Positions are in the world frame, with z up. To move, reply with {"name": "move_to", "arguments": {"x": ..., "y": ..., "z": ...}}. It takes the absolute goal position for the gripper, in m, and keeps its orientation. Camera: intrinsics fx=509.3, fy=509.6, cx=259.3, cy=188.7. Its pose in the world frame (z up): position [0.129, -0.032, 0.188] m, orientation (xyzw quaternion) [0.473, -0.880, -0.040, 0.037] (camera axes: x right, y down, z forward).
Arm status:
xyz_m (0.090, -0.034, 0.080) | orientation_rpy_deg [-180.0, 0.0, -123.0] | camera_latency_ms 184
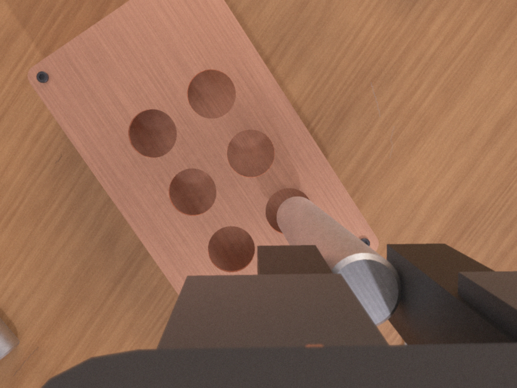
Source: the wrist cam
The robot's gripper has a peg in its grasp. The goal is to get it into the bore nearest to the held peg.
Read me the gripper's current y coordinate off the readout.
-0.034

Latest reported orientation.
[-180.0, 0.0, -123.0]

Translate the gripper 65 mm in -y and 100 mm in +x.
{"name": "move_to", "arguments": {"x": 0.190, "y": -0.099, "z": 0.080}}
